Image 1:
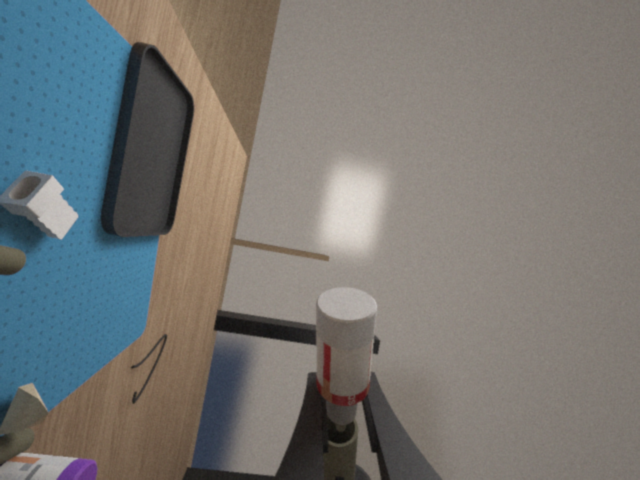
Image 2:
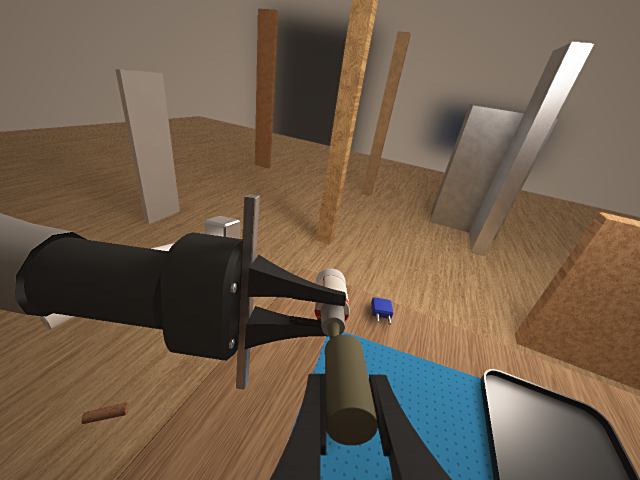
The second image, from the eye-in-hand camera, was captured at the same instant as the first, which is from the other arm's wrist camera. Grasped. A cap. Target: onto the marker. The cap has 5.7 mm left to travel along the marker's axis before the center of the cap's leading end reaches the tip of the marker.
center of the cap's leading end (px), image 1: (338, 426)
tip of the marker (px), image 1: (340, 426)
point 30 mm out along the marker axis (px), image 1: (338, 472)
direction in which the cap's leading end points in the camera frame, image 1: [0.00, -0.94, -0.35]
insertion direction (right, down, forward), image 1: [0.00, -0.94, -0.35]
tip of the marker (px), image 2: (334, 339)
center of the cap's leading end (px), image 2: (343, 349)
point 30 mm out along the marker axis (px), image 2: (337, 390)
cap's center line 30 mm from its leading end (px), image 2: (349, 405)
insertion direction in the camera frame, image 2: [0.02, -0.31, 0.95]
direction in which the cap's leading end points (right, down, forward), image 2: [0.02, -0.31, 0.95]
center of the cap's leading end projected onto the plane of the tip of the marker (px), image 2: (342, 341)
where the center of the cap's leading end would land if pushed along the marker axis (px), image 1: (338, 417)

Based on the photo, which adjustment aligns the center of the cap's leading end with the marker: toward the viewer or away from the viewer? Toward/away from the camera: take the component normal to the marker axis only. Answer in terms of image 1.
toward

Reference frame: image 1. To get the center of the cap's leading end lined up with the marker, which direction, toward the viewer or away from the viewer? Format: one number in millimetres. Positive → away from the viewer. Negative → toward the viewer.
-4

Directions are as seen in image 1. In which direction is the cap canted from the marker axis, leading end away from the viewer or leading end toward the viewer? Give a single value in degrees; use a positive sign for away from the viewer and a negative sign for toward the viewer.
0

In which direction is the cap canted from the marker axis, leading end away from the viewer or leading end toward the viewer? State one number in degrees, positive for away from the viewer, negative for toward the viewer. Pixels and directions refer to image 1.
0

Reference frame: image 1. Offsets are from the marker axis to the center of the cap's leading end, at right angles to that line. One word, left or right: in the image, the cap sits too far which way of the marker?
left

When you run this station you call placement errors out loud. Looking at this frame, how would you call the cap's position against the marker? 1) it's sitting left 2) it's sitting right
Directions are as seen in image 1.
1

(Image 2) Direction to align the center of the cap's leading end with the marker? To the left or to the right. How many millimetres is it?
left, 4 mm

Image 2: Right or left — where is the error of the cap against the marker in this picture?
Right
